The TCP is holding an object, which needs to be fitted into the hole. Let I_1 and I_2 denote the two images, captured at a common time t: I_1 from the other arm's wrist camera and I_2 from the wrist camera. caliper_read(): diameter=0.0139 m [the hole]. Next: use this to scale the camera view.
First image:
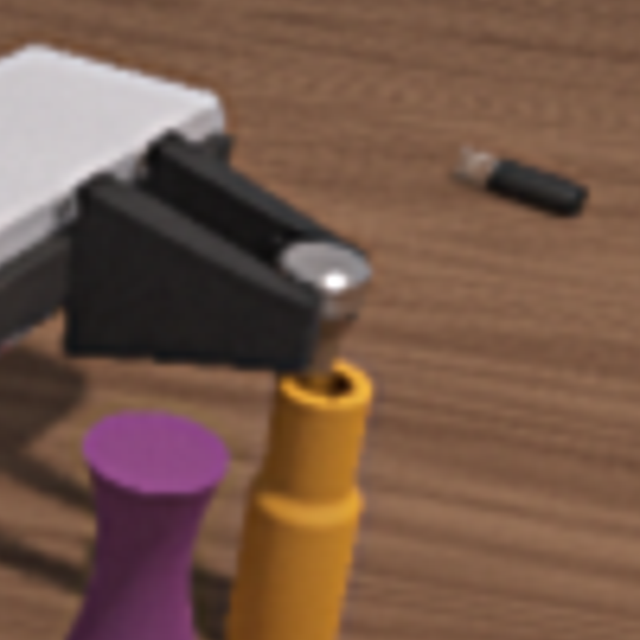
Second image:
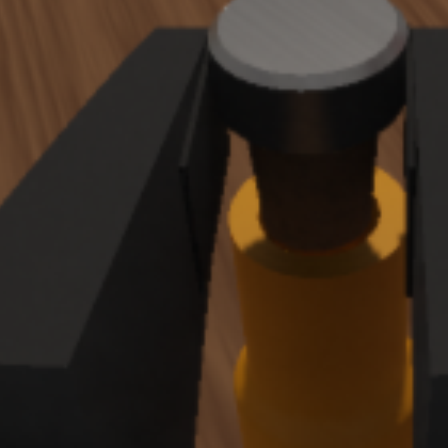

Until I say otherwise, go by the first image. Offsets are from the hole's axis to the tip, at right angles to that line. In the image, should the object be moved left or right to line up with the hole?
Right
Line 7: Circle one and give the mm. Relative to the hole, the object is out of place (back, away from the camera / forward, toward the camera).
Back, away from the camera, 1.2 mm
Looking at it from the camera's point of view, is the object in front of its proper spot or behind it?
behind
